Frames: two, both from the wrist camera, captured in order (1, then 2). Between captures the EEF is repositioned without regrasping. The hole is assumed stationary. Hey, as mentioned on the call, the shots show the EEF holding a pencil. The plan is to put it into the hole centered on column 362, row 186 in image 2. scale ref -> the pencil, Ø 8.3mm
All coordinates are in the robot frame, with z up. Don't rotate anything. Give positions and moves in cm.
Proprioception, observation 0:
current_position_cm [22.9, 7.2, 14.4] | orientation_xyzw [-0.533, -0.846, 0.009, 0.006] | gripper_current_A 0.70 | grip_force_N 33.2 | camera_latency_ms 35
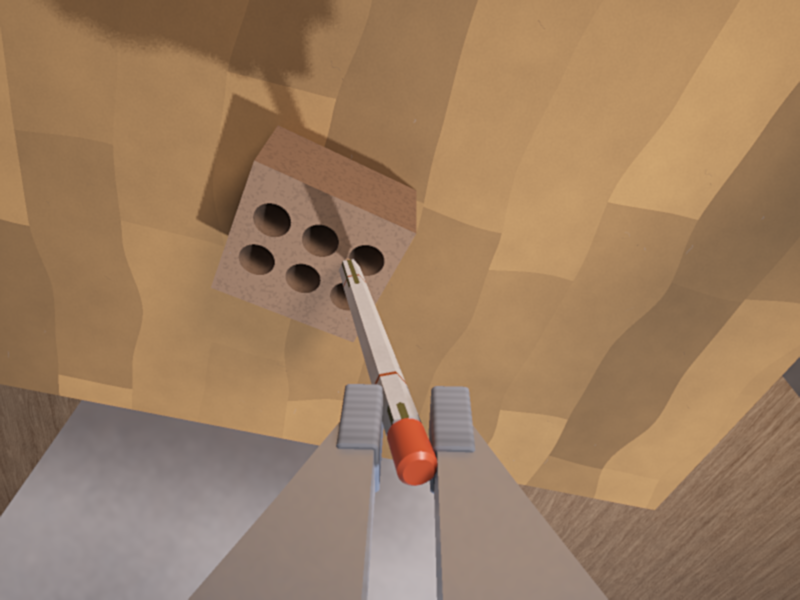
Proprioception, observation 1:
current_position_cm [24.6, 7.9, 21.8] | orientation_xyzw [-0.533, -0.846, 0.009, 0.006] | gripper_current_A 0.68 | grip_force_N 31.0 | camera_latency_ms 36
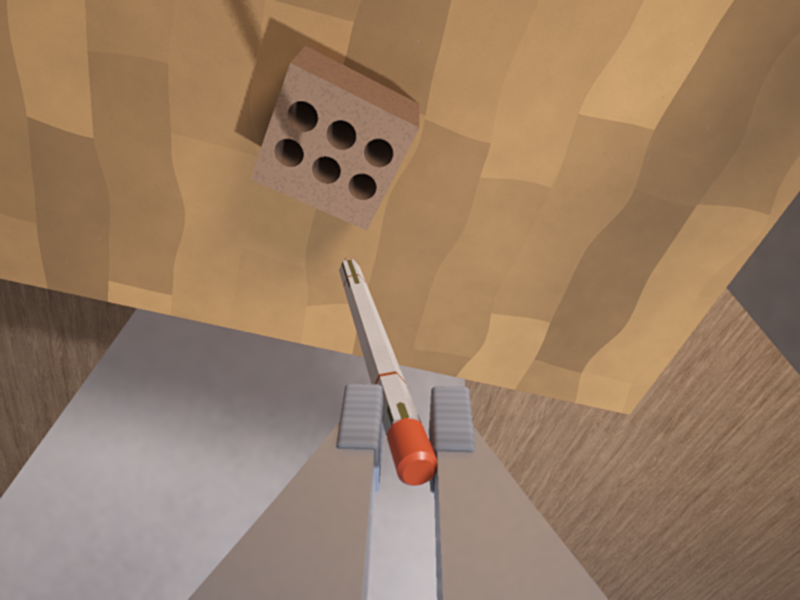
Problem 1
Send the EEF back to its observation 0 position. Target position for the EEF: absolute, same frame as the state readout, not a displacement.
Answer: [22.9, 7.2, 14.4]
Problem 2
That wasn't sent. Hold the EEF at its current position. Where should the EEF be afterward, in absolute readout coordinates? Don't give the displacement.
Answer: [24.6, 7.9, 21.8]
